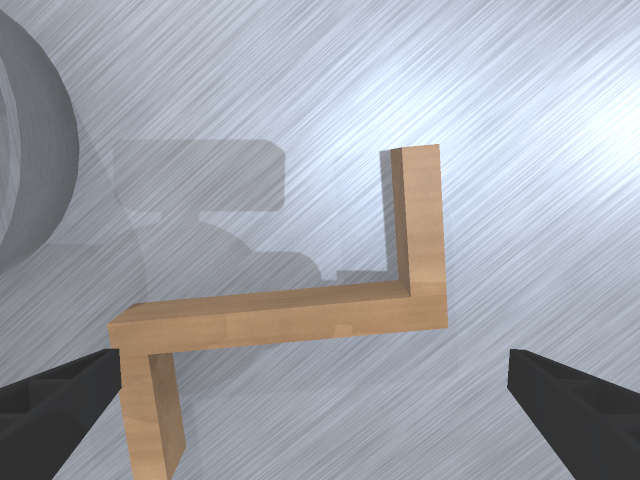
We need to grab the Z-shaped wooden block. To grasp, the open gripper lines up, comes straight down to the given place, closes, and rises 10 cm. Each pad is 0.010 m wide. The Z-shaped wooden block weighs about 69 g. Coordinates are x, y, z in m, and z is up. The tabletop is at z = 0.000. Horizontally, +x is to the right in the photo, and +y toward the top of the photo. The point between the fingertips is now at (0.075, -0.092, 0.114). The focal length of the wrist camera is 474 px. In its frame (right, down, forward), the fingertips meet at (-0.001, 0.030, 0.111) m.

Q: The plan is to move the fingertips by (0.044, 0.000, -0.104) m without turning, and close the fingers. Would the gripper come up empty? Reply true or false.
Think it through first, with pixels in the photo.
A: Open fingertips: (313, 269) and (514, 270)
Their height above the table: 0.010 m
Way in: clear.
The fingers overlap it by 0.019 m from their tips.
Width at the pads: 0.015 m
Once gripped, the pads press on it head-on.
Weight: about 69 g
Center of mass: (280, 315), 0.066 m horizontally from the middle of where it's gripped
The pads can hold that.
Answer: false

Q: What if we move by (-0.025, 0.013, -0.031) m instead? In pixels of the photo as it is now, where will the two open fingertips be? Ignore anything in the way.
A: (74, 281) and (384, 282)

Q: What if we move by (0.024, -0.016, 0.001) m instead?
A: (224, 433) and (605, 433)
